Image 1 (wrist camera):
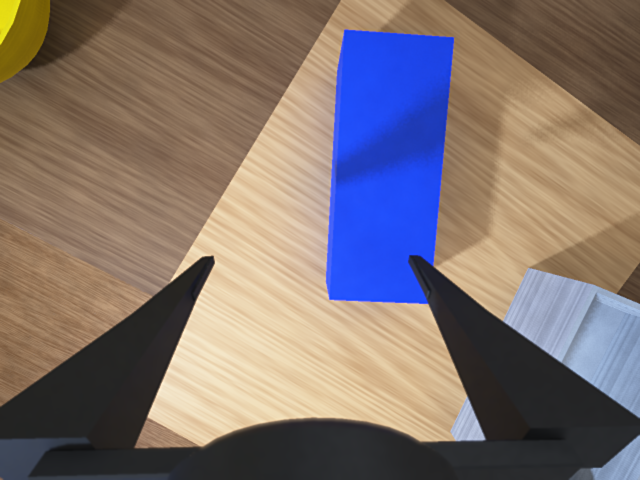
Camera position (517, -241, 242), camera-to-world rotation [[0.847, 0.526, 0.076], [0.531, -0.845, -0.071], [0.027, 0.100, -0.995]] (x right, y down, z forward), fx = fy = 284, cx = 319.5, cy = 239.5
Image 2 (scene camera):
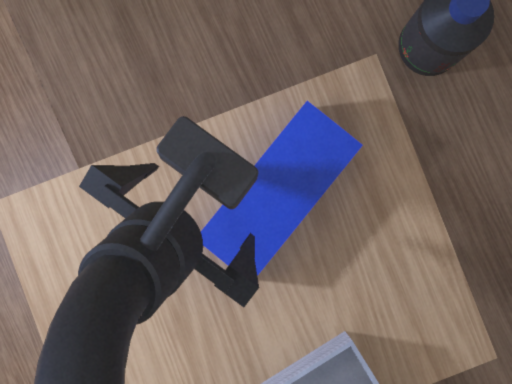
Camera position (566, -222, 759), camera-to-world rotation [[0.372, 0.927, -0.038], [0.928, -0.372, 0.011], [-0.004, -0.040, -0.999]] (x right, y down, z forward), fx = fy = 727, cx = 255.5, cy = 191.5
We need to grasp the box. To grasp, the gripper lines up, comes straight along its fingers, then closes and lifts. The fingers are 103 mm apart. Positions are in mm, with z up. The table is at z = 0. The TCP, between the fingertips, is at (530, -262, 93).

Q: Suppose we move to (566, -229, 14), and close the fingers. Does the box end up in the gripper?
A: Yes

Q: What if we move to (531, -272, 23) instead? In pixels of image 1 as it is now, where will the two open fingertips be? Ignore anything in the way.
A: (240, 255) and (373, 254)

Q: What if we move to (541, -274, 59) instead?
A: (237, 274) and (394, 273)

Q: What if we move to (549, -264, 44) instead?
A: (260, 263) and (405, 262)

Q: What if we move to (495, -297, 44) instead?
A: (168, 263) and (316, 262)
